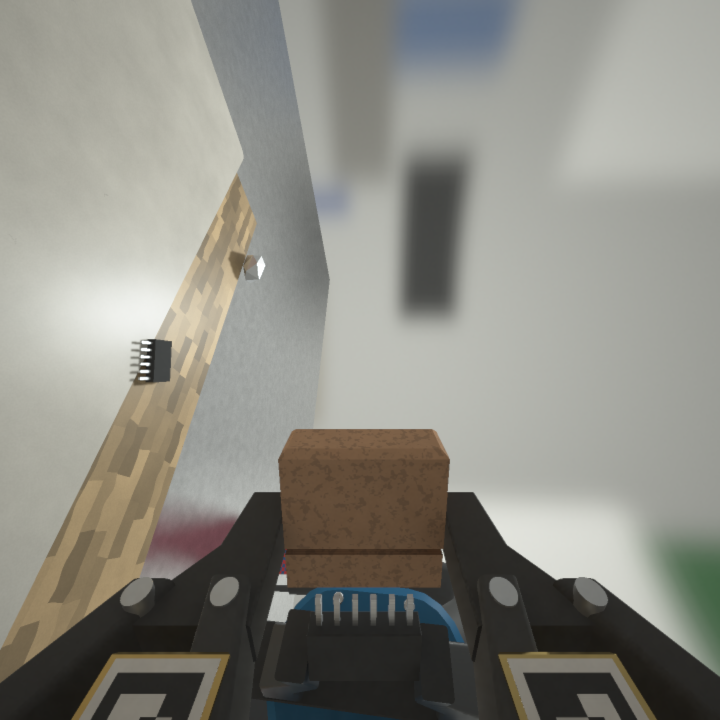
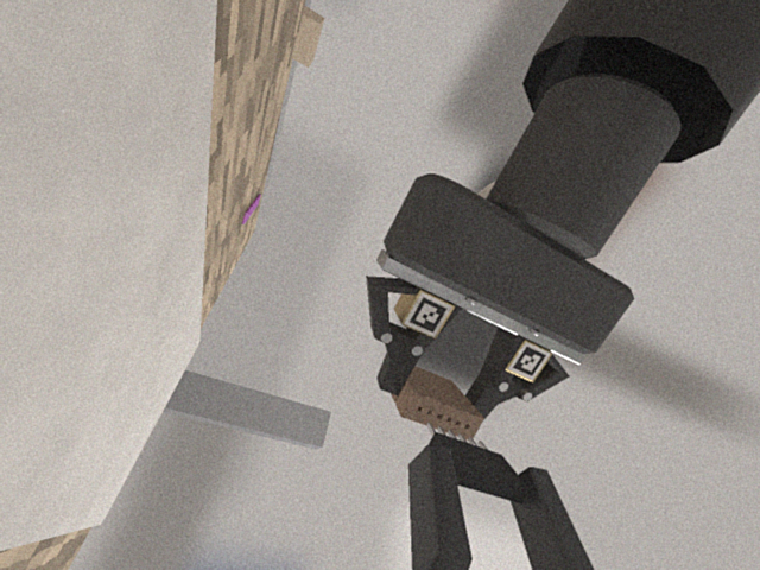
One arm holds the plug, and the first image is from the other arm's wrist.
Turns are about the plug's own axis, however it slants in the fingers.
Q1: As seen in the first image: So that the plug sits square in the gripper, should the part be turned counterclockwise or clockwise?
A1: Clockwise
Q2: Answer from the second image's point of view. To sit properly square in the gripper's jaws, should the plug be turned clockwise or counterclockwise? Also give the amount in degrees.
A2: Counterclockwise, 5.5°
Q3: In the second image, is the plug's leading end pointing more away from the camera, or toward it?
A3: Away
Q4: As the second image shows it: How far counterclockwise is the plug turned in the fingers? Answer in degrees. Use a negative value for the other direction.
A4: -5.5
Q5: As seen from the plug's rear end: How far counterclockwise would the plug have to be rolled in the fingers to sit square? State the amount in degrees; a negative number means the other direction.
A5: 5.5
